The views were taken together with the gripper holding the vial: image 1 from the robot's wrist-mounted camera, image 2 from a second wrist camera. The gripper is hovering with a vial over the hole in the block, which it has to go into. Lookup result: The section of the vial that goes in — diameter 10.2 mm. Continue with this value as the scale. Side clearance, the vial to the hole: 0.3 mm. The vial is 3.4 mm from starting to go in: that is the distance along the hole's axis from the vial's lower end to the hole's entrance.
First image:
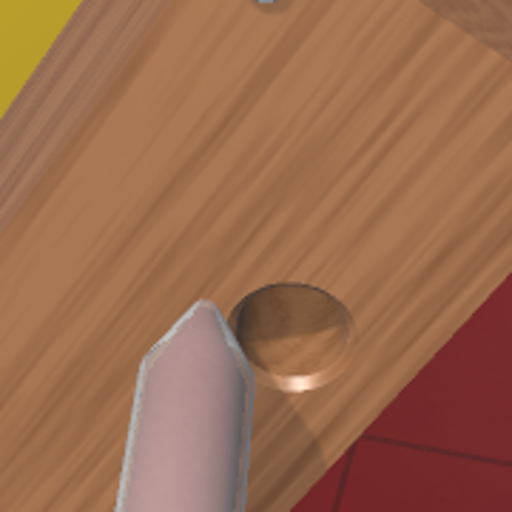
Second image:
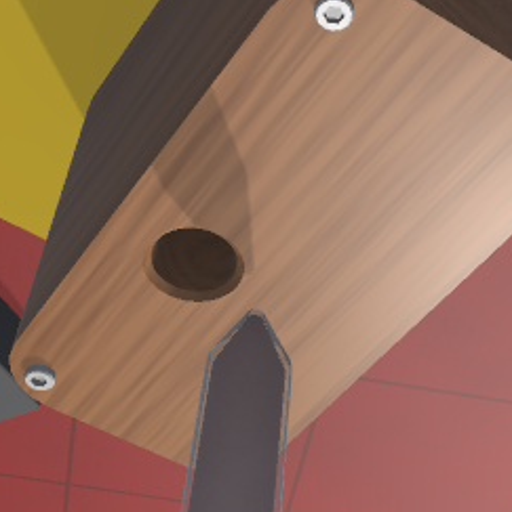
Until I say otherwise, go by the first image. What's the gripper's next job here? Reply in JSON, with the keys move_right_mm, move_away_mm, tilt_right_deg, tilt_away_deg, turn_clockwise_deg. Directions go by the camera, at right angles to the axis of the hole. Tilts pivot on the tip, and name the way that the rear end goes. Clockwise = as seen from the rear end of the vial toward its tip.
{"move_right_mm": 8.2, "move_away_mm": 4.5, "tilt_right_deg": -1, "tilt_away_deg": -5, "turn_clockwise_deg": 0}
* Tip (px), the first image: (205, 310)
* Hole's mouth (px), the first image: (291, 337)
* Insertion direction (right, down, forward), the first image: [0.06, -0.47, 0.88]
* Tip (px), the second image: (255, 317)
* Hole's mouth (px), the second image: (193, 265)
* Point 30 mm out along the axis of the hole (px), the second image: (159, 464)
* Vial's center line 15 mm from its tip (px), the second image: (244, 404)
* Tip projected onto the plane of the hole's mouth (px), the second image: (257, 297)
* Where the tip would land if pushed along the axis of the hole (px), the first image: (208, 289)
